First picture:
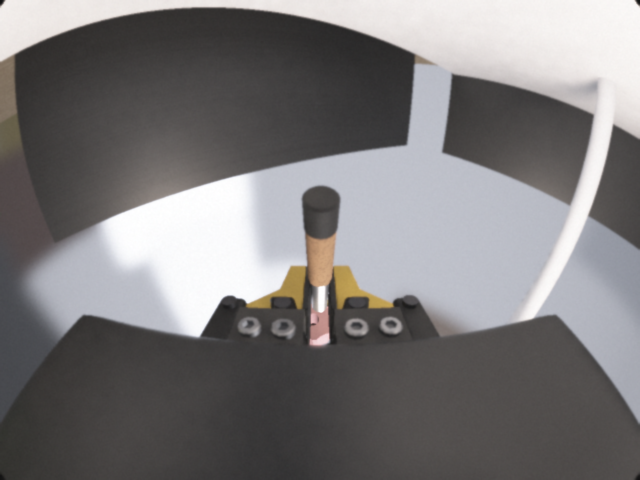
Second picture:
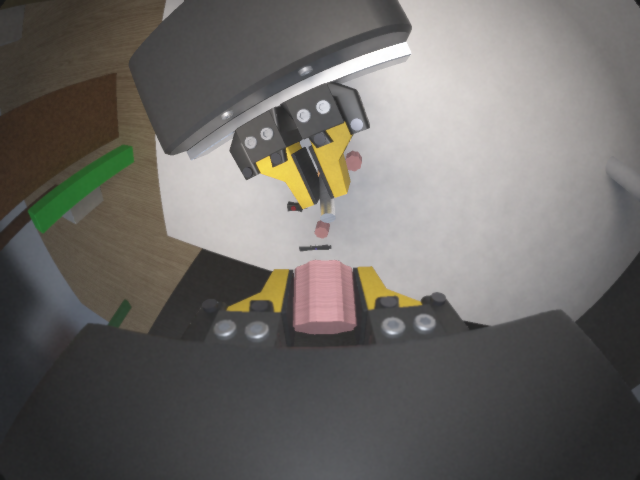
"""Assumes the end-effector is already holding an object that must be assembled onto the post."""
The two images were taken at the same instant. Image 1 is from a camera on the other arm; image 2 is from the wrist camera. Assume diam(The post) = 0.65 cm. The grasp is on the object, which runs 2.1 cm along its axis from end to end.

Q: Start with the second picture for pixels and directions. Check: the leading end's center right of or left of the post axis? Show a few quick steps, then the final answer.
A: Leading end at x=323, y=272, post at x=327, y=218
Gap along the axis ≈ 23.8 mm
Pushed straight on, it lands at x=321, y=221
Its miss has a component of 6.4 px left
Scale that way ≈ 2.37 px/mm
Offset = 6.4 / 2.37 = 2.7 mm
Answer: Left

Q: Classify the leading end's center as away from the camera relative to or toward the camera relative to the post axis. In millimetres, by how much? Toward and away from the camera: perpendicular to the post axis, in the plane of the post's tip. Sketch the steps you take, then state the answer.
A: The second picture: leading end at x=323, y=272, post at x=327, y=218
The first picture: leading end at x=312, y=319, post at x=319, y=305
Let g be the gap along the axis, d the offset away from the second picture's camera, and s the offset to the right in the second picture
s ≈ -2.7 mm
In the second picture it looks 20.2 mm out along the axis: 0.79 g + 0.61 d + 0.01 s = 20.2
In the first picture it looks 7.5 mm out along the axis: 0.36 g - 0.85 d - 0.39 s = 7.5
Solving: g = 23.7 mm, d = 2.5 mm
Answer: Away, 2.5 mm

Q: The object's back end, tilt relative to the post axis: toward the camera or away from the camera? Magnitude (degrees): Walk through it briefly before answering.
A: If it were straight, the object would be seen about 65° from end-on
It's seen about 65° from end-on
Its back end leans 65 - 65 = 0°
Answer: 0°
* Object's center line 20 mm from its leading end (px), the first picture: x=313, y=329
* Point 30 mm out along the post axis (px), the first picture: x=319, y=324
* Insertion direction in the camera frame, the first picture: [0.01, -0.59, -0.81]
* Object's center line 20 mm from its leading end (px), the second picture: x=324, y=324
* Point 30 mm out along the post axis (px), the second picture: x=331, y=285
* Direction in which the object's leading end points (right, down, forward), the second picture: [-0.02, -0.84, 0.54]
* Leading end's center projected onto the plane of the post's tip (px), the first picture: x=311, y=302
